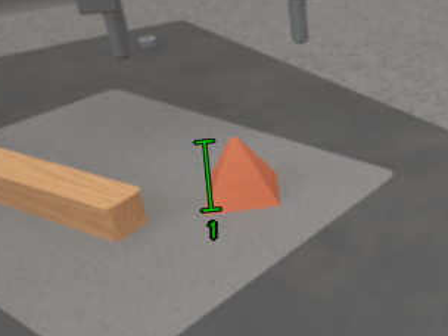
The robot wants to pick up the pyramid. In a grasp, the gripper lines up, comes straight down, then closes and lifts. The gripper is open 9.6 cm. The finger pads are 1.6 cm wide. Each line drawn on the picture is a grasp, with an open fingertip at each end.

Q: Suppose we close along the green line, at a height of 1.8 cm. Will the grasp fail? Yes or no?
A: Yes
